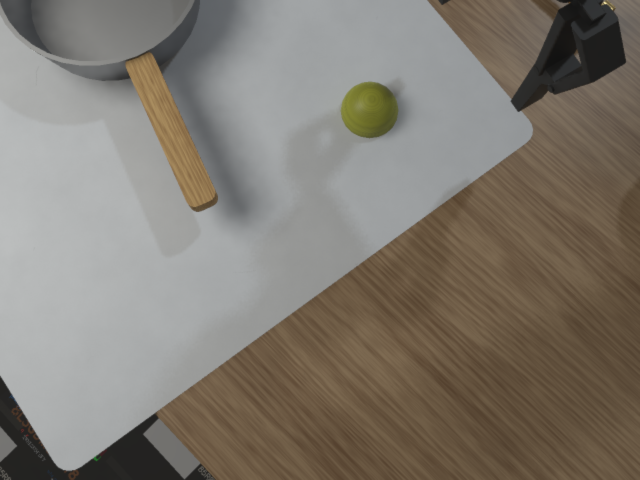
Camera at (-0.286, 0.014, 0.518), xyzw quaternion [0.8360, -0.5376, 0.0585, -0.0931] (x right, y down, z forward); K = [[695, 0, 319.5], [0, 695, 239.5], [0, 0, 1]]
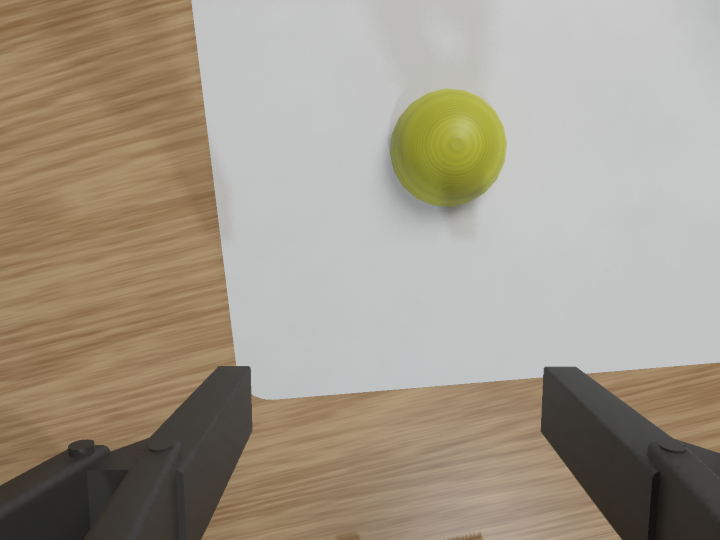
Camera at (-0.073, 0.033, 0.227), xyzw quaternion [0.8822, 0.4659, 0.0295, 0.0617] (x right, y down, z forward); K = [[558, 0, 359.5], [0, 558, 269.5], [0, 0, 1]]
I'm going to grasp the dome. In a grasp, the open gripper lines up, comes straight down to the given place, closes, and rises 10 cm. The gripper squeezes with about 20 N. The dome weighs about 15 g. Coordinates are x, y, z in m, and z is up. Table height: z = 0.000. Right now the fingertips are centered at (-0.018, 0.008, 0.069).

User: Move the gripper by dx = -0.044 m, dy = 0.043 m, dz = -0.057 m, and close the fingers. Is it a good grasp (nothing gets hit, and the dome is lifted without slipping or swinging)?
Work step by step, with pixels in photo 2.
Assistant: Open fingertips: (305, 193) and (530, 193)
Their height above the table: 0.012 m
Way in: clear.
The fingers overlap it by 0.010 m from their tips.
They meet a corner or a slope.
That's too steep for friction to hold.
Answer: No.

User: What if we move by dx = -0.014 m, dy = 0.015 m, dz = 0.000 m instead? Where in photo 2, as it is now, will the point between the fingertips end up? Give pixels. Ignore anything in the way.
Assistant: (415, 334)

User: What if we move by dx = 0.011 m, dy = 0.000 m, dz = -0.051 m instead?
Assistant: (404, 374)

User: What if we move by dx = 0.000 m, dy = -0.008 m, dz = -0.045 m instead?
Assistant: (371, 369)

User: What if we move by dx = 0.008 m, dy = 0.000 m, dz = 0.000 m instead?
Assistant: (411, 421)

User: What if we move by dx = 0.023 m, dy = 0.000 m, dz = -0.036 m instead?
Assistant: (425, 413)

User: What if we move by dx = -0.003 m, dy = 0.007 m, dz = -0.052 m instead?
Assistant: (400, 334)

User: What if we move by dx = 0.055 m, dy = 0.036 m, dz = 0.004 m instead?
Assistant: (602, 489)
